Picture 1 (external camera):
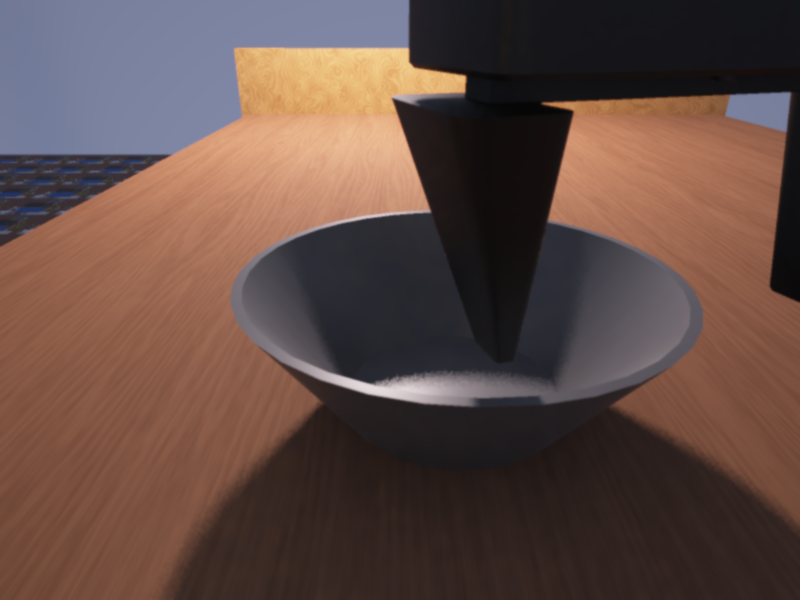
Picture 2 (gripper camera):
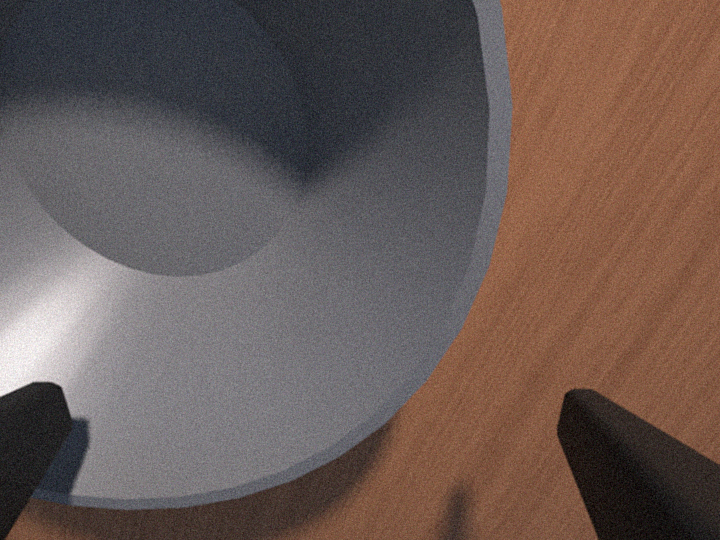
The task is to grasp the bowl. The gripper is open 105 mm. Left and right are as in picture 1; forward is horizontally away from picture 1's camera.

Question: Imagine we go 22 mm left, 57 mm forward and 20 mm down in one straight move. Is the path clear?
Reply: Yes
